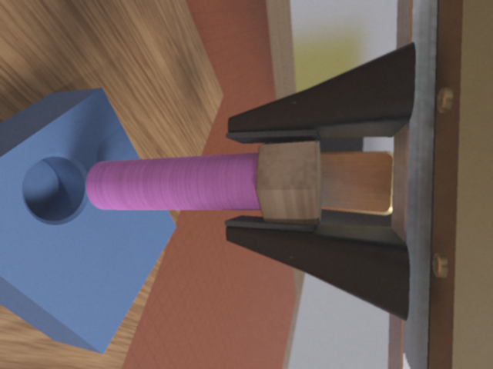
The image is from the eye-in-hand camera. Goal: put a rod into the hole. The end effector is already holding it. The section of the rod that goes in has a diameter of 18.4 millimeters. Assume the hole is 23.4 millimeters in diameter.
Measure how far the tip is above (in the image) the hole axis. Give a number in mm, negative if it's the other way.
1.8
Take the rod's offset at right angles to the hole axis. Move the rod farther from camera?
No
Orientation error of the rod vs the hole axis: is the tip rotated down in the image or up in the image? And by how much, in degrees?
Down, 3°
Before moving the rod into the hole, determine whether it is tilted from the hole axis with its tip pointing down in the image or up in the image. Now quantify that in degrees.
Down, 3°
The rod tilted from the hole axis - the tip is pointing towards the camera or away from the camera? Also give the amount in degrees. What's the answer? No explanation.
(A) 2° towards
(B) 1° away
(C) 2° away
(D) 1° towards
A
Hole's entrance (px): (59, 188)
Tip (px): (105, 185)
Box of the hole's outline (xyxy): [26, 156, 87, 221]
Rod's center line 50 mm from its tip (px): (229, 182)
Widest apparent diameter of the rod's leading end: 48 px
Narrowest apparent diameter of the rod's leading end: 36 px
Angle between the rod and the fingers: 3°
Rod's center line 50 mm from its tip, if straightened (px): (226, 189)
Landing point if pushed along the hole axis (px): (84, 184)
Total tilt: 3°
